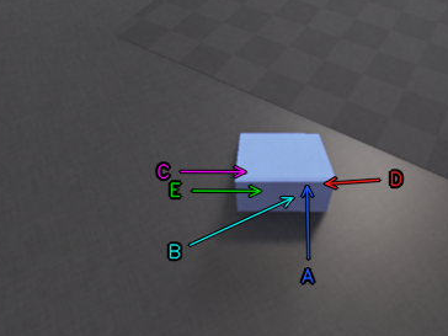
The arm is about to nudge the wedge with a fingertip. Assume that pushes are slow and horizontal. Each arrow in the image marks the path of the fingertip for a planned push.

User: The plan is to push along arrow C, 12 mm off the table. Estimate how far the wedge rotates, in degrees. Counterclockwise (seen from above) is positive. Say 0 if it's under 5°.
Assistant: 0
